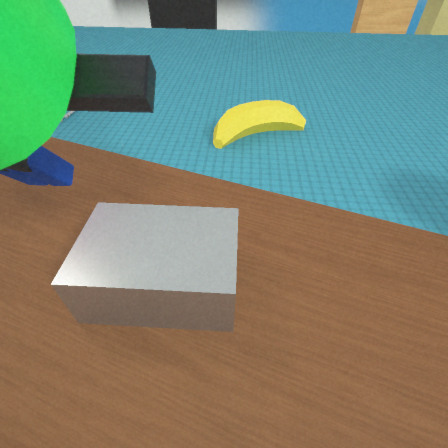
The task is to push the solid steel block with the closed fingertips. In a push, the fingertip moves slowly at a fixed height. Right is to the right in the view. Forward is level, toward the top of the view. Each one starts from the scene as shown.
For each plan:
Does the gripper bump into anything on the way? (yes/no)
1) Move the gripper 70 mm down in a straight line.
yes
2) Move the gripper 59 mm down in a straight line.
yes
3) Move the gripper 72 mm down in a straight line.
yes
